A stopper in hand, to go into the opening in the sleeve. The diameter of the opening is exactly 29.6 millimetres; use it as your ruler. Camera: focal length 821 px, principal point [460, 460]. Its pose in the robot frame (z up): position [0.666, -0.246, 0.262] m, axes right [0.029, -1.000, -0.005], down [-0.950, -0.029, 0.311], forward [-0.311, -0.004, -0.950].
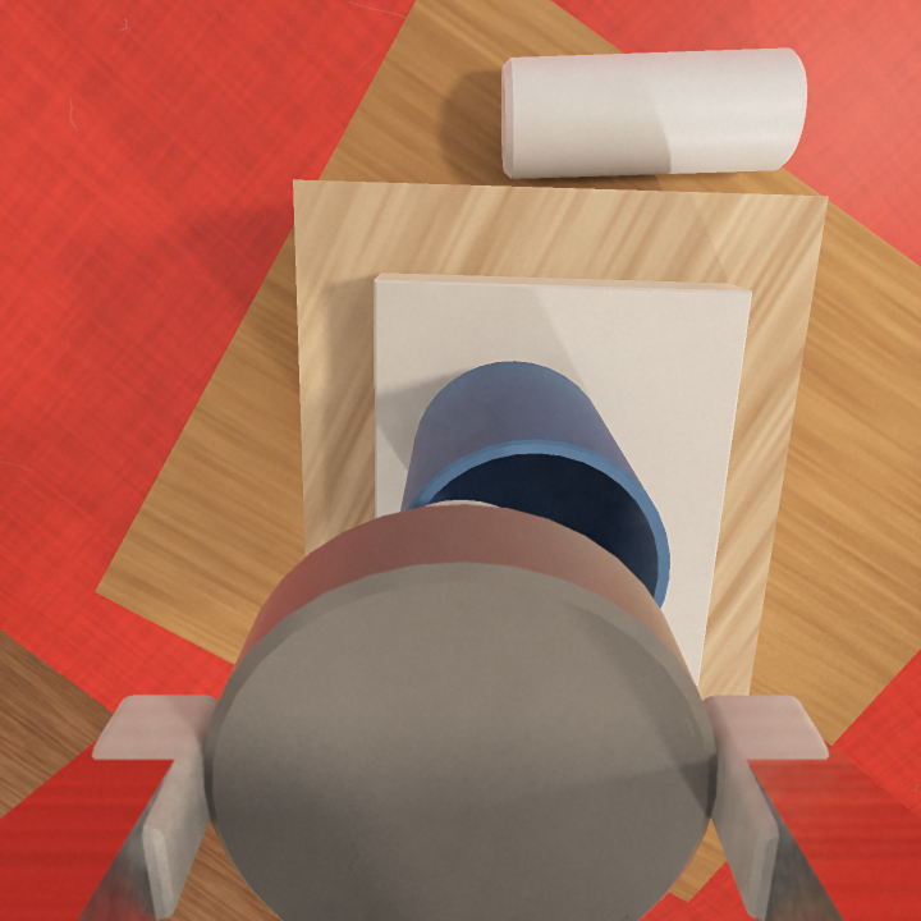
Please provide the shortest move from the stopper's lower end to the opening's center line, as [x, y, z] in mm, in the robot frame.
[1.9, -8.1, 0.0]
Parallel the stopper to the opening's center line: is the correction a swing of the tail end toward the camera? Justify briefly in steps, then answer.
Leading end at [460, 589]
30 mm back along its center line: [460, 768]
If it were straight, that would be at [458, 759]
The difference has a component of 9.1 px away from the camera
At about 10.27 px/mm, that's 9.1 / 10.27 = 0.9 mm
Its tail end leans asin(0.9 / 30) = 2° that way, so its leading end points toward the camera
Answer: Yes
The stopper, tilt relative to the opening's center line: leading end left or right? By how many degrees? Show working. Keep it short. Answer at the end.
Leading end at [460, 589]
30 mm back along its center line: [460, 768]
If it were straight, that would be at [458, 759]
The difference has a component of 0.5 px right
At about 12.25 px/mm, that's 0.5 / 12.25 = 0.0 mm
Its tail end leans asin(0.0 / 30) = 0° that way
Answer: 0 degrees
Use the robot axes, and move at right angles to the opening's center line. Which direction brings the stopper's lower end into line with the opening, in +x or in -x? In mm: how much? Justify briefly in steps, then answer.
Move right ≈ 8.2 mm, along [0.11, -0.99, 0.00]
Move away from the camera ≈ -1.0 mm, along [-0.99, -0.11, 0.00]
x: 8.2 × 0.11 + -1.0 × -0.99 = 1.9 mm
Answer: 1.9 mm +x
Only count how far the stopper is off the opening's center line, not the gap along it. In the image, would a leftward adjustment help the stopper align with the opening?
No
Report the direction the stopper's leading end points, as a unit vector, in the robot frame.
[0.03, 0.00, -1.00]
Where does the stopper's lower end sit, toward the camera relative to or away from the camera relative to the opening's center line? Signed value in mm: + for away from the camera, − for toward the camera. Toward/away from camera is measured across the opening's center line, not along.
1.0
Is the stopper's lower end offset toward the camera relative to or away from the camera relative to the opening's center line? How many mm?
1.0 mm away
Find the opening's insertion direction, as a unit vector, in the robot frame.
[0.00, 0.00, -1.00]
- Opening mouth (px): [530, 574]
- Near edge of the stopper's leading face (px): [452, 500]
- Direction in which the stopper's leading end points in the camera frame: [0.00, -0.34, 0.94]
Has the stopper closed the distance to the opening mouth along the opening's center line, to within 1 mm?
Yes
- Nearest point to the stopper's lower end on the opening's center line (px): [530, 576]
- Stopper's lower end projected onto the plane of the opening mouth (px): [460, 587]
